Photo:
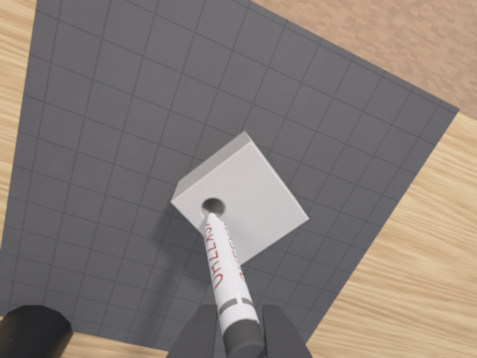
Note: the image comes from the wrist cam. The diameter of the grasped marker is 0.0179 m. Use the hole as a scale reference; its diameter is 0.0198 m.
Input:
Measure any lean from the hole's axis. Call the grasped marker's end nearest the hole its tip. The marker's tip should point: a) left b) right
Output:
b
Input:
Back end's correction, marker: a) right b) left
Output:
b
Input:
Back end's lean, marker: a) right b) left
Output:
a
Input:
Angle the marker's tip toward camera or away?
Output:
away
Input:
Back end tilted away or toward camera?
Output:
away
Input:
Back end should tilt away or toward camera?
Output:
toward
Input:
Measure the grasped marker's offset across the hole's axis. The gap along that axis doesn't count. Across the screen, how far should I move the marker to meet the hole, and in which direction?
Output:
2 mm to the right
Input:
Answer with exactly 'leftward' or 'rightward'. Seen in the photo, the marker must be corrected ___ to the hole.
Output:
rightward
